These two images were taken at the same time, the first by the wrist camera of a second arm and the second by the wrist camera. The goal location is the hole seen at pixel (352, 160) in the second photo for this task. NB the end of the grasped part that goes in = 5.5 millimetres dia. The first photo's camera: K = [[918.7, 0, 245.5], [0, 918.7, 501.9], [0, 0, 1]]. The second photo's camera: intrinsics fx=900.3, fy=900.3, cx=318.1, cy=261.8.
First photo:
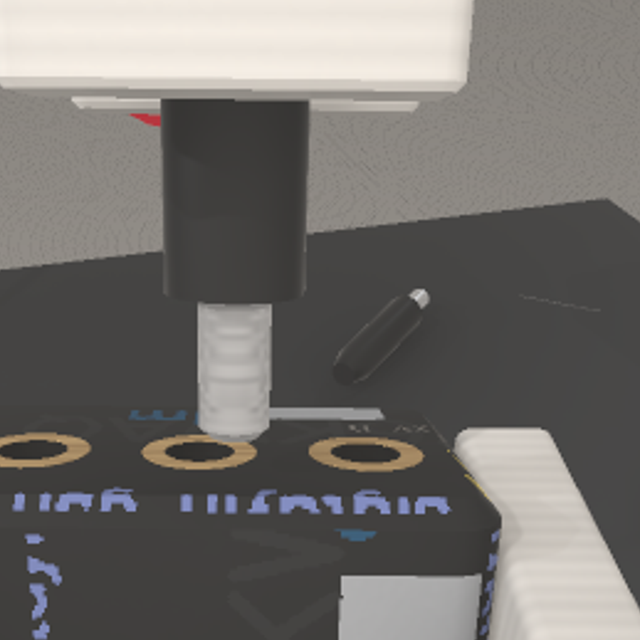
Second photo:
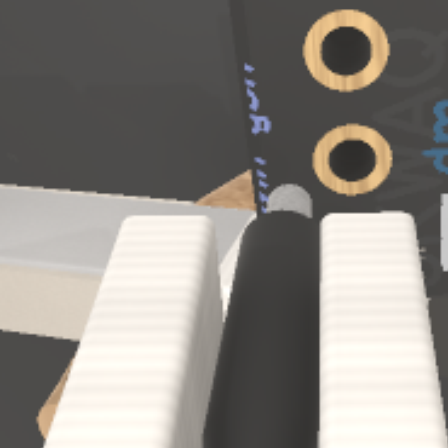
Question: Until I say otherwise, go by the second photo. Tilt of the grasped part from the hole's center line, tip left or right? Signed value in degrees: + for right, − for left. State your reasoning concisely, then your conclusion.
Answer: Tip at [290, 200]
30 mm back along its center line: [271, 353]
If it were straight, that would be at [280, 353]
The difference has a component of 9.2 px left
At about 10.05 px/mm, that's 9.2 / 10.05 = 0.9 mm
Its rear end leans asin(0.9 / 30) = 2° that way, so its tip points right
=> +2
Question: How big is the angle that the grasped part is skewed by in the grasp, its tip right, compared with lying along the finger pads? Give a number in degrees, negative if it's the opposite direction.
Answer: +2
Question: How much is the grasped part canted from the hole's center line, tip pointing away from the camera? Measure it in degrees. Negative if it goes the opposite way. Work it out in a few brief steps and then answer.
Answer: If it were straight, the grasped part would be seen about 31° from end-on
It's seen about 31° from end-on
Its rear end leans 31 - 31 = 0°
=> 0
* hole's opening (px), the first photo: [199, 451]
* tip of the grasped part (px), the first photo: [233, 434]
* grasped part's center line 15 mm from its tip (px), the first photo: [234, 236]
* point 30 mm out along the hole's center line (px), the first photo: [197, 77]
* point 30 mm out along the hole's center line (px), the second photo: [359, 301]
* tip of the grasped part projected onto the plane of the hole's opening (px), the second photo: [291, 184]
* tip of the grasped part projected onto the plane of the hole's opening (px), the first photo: [233, 481]
